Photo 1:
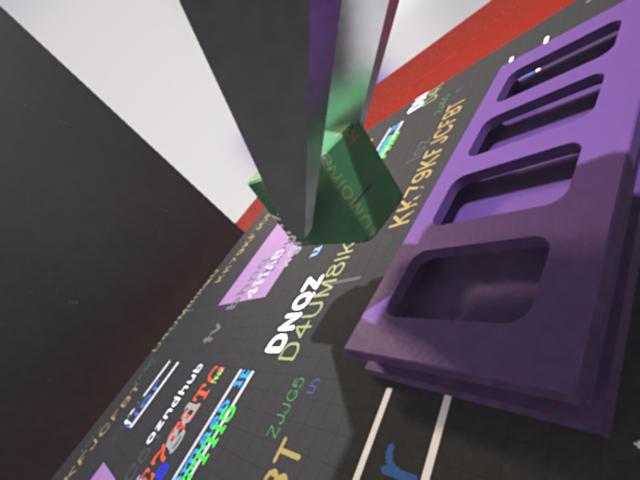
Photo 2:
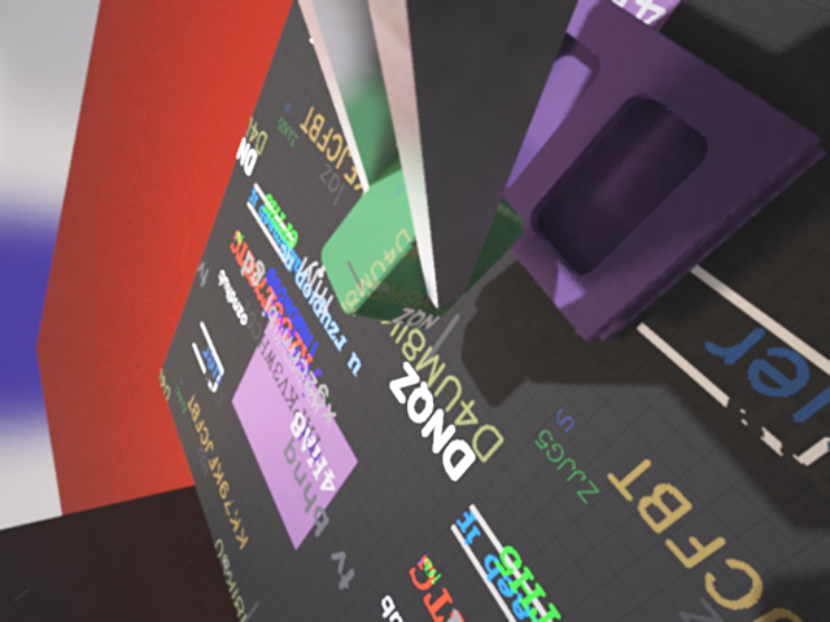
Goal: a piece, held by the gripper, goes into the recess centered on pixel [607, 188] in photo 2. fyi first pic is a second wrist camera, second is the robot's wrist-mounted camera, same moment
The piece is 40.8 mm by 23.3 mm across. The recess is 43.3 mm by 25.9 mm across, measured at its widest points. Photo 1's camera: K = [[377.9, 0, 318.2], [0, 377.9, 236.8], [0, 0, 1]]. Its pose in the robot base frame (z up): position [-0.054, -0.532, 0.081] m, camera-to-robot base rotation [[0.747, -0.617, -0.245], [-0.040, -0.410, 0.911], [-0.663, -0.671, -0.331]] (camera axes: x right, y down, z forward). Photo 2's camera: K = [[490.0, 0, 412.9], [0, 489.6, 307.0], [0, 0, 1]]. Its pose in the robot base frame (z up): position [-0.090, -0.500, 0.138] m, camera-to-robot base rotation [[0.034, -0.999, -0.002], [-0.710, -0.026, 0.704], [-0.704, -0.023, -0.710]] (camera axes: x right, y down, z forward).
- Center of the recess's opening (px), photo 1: (457, 279)
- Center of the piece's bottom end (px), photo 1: (345, 222)
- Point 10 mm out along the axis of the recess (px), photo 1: (436, 255)
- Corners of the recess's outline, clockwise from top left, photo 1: (415, 251), (554, 233), (525, 324), (381, 316)
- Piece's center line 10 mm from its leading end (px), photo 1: (329, 199)
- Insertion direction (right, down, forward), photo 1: [0.66, 0.67, 0.33]
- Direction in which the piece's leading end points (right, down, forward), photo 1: [0.55, 0.74, 0.38]
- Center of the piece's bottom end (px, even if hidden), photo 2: (454, 255)
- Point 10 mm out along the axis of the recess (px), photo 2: (590, 180)
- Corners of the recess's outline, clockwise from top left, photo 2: (638, 85), (719, 146), (579, 283), (523, 219)
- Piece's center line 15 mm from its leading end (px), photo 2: (418, 241)
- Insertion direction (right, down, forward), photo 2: [0.70, 0.02, 0.71]
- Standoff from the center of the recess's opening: 20.5 mm
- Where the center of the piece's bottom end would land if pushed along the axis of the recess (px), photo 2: (498, 262)
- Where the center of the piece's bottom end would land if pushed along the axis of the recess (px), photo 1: (381, 261)
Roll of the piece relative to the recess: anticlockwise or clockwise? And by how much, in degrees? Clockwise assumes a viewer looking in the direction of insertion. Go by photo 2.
0°
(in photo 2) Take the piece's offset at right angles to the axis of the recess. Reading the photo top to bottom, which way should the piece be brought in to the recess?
Toward the top
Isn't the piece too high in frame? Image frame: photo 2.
No
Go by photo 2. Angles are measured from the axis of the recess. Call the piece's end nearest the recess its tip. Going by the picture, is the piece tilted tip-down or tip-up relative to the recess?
tip-down
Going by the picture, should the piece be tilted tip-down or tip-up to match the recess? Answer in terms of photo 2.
tip-up
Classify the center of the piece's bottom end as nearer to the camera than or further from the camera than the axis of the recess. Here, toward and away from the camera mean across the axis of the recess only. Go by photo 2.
Further
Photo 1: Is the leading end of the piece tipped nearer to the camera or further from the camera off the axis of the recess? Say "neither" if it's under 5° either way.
neither
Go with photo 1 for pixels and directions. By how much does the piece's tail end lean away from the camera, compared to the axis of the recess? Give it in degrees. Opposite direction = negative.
-2
